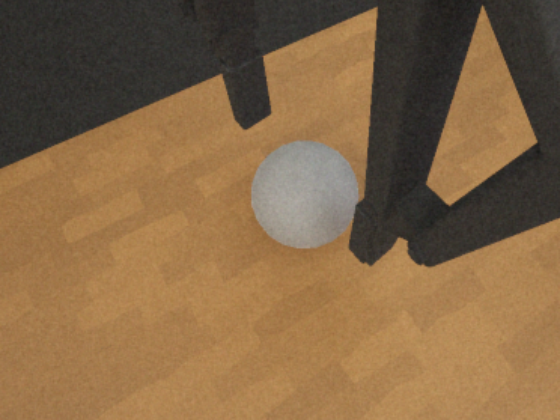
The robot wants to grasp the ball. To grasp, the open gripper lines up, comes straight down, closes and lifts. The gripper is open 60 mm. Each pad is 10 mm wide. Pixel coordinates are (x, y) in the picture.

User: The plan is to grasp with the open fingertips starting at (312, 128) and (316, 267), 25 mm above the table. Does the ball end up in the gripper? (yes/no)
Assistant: yes
